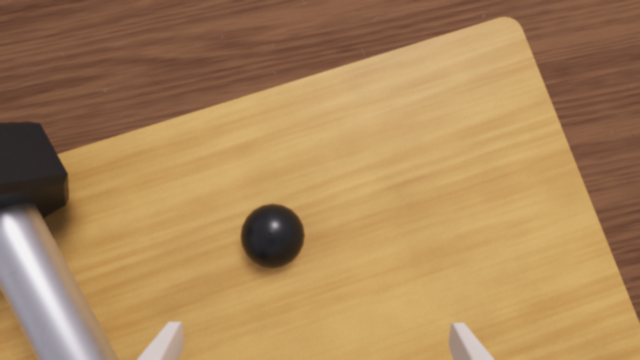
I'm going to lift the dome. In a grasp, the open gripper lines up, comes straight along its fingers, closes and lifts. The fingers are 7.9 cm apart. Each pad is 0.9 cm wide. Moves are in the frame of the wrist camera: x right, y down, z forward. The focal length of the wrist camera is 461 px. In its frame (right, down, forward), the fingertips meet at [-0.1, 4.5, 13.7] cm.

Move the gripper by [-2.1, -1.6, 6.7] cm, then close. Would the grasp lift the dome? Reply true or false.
false

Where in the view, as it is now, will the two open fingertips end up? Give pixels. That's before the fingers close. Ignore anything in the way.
[181, 245] and [360, 246]

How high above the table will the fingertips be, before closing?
1.1 cm
